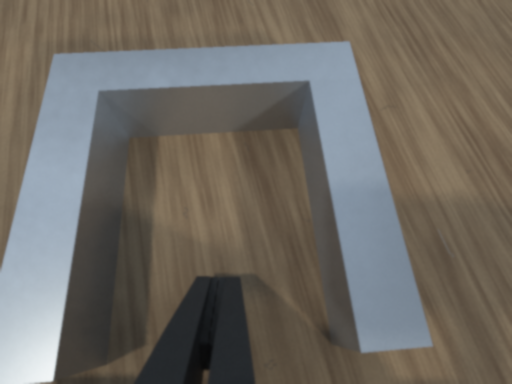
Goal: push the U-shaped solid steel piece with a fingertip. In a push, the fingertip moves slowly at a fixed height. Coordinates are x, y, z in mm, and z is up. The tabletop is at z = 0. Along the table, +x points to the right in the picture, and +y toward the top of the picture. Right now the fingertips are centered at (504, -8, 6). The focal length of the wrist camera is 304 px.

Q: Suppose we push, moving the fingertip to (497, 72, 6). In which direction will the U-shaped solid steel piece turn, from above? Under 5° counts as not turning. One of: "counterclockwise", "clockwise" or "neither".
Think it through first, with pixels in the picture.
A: The push goes from (219, 288) to (211, 90).
In the picture, it goes mostly up.
The center of mass is at (211, 162). Projected to the push's height, it's at (214, 173).
The push's line passes through the center of mass.
Pushing up, through the center of mass, slides it with almost no turn.
Answer: neither

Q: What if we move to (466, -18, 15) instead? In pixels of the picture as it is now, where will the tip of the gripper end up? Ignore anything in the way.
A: (73, 322)

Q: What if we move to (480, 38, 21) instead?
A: (148, 136)
